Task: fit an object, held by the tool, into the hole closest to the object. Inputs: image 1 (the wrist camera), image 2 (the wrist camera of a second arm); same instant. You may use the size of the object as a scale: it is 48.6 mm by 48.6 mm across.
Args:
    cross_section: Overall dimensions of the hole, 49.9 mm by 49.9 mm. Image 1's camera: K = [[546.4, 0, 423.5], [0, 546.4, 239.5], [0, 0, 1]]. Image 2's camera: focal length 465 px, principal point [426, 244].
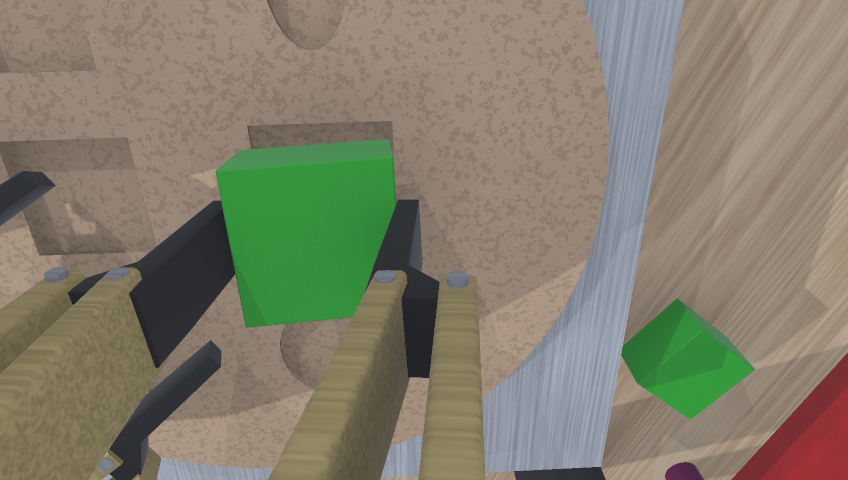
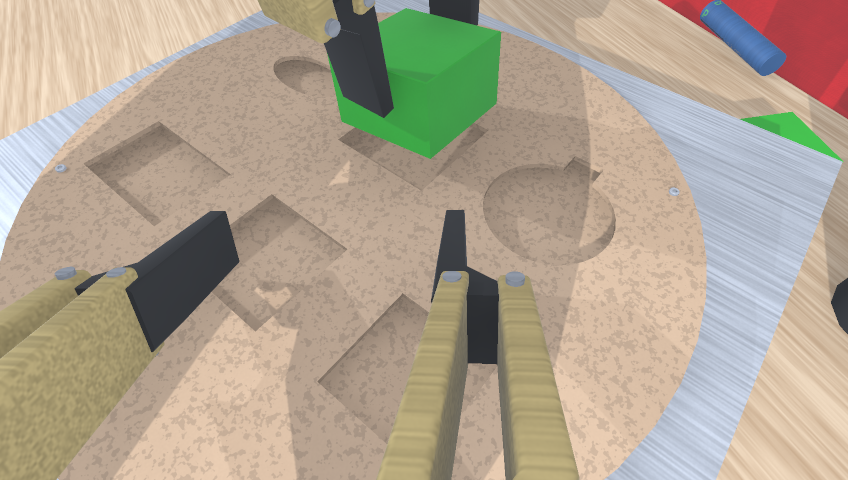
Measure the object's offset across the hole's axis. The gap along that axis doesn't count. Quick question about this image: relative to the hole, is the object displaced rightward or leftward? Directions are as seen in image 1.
It's displaced rightward.

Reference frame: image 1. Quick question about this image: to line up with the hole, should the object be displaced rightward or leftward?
It should be displaced leftward.

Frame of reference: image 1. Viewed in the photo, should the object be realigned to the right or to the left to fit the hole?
Left

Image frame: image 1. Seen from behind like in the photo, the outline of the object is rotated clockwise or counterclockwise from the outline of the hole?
counterclockwise

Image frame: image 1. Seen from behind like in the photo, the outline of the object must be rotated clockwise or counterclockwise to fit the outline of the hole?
clockwise

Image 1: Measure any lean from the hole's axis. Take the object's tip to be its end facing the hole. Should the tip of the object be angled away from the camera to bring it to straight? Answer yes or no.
no

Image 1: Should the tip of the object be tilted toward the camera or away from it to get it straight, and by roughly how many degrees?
Toward the camera, 8°

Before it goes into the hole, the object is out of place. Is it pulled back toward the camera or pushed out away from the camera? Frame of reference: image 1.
Pushed out

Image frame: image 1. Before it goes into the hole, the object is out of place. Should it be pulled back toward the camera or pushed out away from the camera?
Pulled back
